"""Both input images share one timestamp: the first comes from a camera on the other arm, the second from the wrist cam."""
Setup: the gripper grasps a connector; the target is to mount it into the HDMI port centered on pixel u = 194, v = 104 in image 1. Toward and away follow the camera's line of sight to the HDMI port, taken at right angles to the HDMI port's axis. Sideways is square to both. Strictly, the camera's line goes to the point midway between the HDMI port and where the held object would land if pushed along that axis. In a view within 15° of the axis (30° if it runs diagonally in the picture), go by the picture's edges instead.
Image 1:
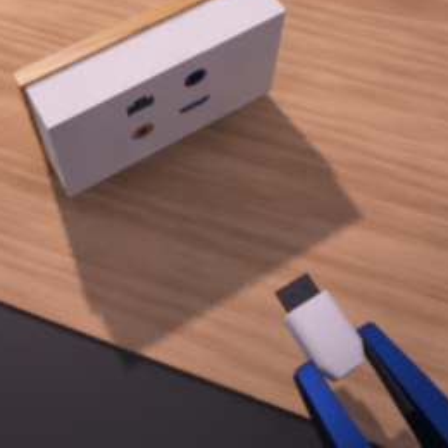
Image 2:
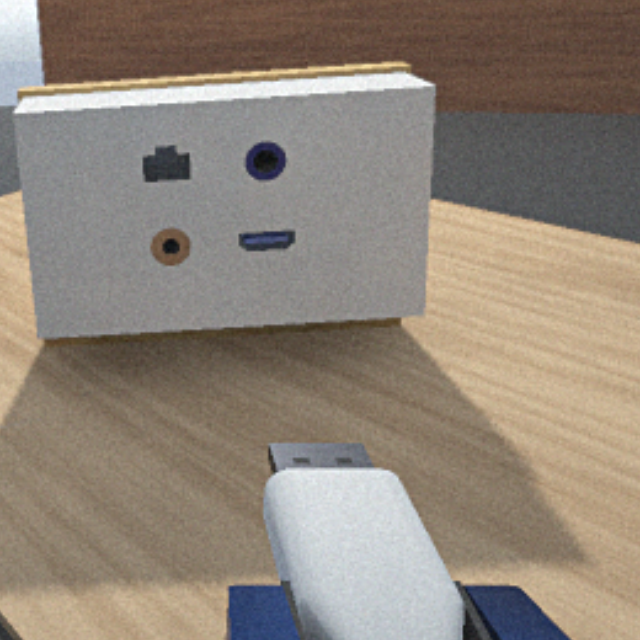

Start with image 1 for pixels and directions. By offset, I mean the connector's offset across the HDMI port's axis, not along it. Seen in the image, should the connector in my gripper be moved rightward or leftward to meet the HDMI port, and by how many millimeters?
Rightward, 8 mm
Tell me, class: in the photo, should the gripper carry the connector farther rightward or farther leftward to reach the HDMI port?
It should carry it farther rightward.
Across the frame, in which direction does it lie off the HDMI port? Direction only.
left
